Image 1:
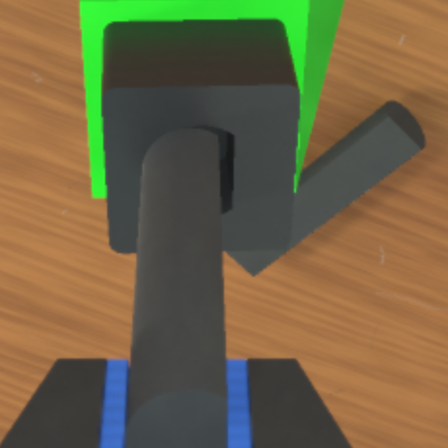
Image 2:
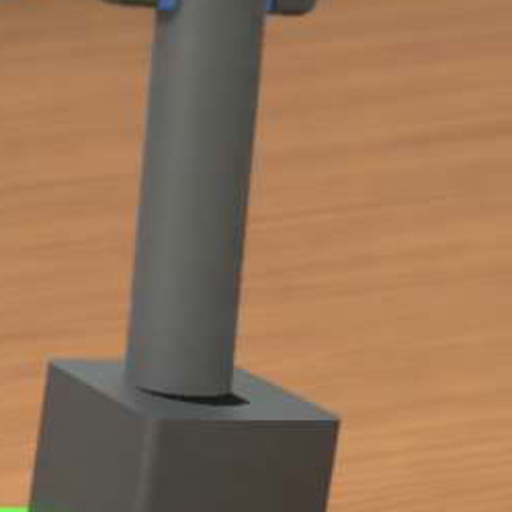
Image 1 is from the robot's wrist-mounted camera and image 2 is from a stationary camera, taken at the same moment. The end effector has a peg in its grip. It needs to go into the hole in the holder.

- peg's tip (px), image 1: (190, 171)
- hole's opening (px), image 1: (200, 173)
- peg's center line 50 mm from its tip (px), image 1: (189, 425)
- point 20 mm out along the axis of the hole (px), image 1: (208, 263)
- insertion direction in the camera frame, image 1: [-0.04, -0.68, 0.73]
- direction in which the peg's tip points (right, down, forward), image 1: [0.00, -0.65, 0.76]
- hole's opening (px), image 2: (192, 388)
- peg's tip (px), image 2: (179, 382)
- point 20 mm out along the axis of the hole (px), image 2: (218, 214)
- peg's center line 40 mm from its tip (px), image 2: (211, 26)
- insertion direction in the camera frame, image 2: [-0.14, 0.98, 0.13]
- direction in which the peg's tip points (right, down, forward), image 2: [-0.08, 0.99, 0.12]
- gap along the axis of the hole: 1 mm
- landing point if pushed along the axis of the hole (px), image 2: (178, 387)
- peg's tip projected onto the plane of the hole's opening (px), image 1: (190, 169)
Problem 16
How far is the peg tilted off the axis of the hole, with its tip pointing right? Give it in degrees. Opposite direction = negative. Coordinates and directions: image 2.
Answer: +3
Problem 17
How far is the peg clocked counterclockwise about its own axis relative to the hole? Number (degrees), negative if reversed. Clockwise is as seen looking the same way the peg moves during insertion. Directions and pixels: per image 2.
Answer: 0
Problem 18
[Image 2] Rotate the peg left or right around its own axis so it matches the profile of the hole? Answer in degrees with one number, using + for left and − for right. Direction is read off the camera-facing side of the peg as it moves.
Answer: 0
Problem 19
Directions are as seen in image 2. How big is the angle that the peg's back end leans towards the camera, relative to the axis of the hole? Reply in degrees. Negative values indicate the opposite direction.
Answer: -1
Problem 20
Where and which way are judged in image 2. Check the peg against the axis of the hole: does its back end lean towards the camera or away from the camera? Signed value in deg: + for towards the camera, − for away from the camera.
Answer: -1
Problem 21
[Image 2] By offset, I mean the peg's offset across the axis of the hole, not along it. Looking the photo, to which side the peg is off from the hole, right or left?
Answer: Left
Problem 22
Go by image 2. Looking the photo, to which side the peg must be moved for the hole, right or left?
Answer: Right
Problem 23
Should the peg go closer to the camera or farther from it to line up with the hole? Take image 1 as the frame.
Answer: Farther
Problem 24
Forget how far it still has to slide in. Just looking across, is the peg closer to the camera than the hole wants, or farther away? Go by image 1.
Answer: closer
